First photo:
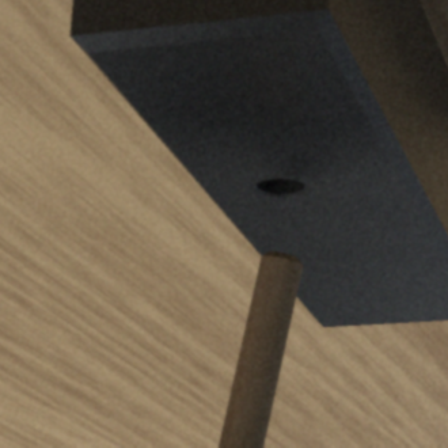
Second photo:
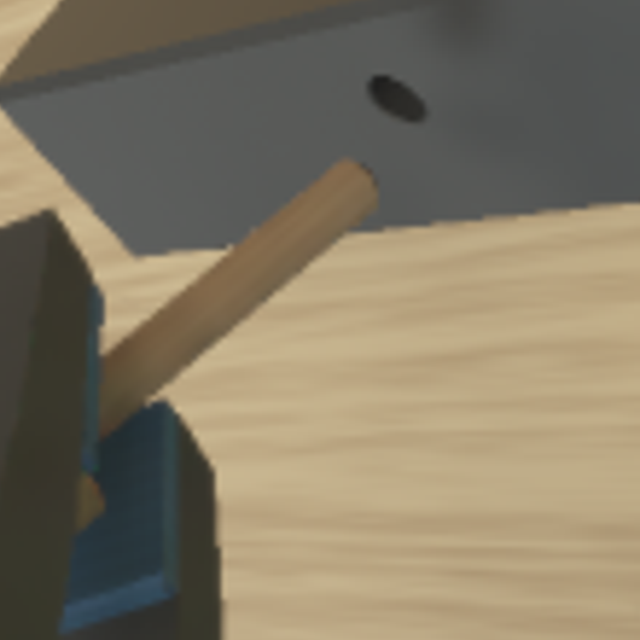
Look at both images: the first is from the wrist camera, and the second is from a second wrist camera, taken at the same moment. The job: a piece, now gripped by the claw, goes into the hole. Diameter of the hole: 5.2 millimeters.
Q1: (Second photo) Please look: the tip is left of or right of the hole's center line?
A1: Right

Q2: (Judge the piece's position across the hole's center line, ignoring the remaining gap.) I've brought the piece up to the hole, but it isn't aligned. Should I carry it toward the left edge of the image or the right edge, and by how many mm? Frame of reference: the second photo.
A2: The left edge, 1 mm

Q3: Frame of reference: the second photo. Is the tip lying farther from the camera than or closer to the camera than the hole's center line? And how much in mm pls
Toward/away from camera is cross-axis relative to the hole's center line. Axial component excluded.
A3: Closer, 1 mm

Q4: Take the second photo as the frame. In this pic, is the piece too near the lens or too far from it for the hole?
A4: Too near

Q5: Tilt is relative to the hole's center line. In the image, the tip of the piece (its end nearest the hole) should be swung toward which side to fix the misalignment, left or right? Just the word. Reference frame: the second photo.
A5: left

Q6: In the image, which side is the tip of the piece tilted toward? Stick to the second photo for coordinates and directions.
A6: Right

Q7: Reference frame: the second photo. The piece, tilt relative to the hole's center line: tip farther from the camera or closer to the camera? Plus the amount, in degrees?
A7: Farther, 1°
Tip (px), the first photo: (283, 254)
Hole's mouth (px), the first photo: (280, 188)
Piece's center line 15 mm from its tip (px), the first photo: (250, 403)
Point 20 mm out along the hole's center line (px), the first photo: (277, 379)
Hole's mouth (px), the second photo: (396, 101)
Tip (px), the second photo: (364, 180)
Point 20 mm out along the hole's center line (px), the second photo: (266, 301)
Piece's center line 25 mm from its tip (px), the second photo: (121, 381)
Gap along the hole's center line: 8 mm
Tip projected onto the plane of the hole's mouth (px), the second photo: (412, 106)
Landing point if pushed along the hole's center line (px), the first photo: (284, 183)
